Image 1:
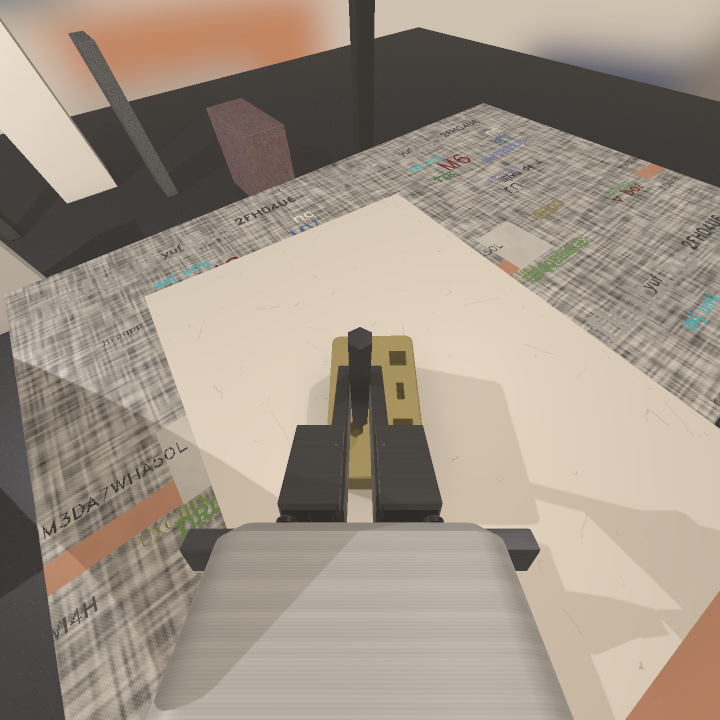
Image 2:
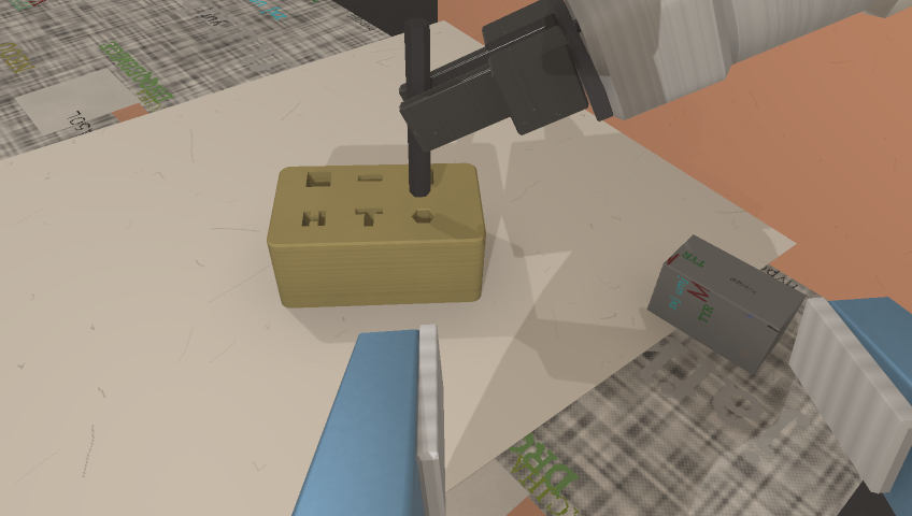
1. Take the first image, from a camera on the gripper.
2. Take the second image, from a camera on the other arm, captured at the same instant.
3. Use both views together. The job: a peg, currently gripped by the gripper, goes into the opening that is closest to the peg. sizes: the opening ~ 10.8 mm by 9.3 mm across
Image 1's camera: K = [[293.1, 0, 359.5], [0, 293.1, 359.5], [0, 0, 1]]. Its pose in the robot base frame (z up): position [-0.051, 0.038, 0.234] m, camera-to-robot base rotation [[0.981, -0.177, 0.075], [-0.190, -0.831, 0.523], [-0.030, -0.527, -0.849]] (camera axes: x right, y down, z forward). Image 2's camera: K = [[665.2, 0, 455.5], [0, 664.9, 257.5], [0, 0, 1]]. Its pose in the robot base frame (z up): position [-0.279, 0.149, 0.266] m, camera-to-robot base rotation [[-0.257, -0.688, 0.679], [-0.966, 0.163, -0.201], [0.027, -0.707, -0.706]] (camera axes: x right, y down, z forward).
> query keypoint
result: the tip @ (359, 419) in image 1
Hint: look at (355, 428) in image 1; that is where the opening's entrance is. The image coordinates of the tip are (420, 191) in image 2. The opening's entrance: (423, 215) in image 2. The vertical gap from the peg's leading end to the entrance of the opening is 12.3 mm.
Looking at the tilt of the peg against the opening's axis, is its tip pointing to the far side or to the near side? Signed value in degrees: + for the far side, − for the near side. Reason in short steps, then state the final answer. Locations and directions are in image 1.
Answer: Tip at (359, 419)
50 mm back along its center line: (359, 379)
If it were straight, that would be at (356, 379)
The difference has a component of 0.0 px to the near side
At about 2.01 px/mm, that's 0.0 / 2.01 = 0.0 mm
Its upper end leans asin(0.0 / 50) = 0° that way
Final answer: 0

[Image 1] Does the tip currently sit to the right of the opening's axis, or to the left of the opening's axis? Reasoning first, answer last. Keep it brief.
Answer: Tip at (359, 419), opening at (355, 428)
Gap along the axis ≈ 12.3 mm
Pushed straight in, it lands at (360, 426)
Its miss has a component of 5.3 px right
Scale that way ≈ 1.62 px/mm
Offset = 5.3 / 1.62 = 3.3 mm
Final answer: right

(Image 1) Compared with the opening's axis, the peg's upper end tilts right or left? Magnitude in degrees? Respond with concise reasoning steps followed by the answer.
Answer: Tip at (359, 419)
50 mm back along its center line: (359, 379)
If it were straight, that would be at (356, 379)
The difference has a component of 3.4 px right
At about 2.27 px/mm, that's 3.4 / 2.27 = 1.5 mm
Its upper end leans asin(1.5 / 50) = 2° that way, so its tip points left
Final answer: right, 2°
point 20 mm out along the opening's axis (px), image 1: (353, 416)
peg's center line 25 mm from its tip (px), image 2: (419, 145)
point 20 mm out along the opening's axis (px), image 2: (422, 182)
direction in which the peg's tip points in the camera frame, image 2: [-0.02, 0.73, 0.69]
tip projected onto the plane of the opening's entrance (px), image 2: (420, 211)

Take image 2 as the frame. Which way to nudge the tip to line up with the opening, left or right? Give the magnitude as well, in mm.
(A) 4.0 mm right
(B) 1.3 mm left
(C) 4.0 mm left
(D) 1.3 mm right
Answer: D

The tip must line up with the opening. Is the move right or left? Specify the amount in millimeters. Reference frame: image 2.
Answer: right, 1.3 mm
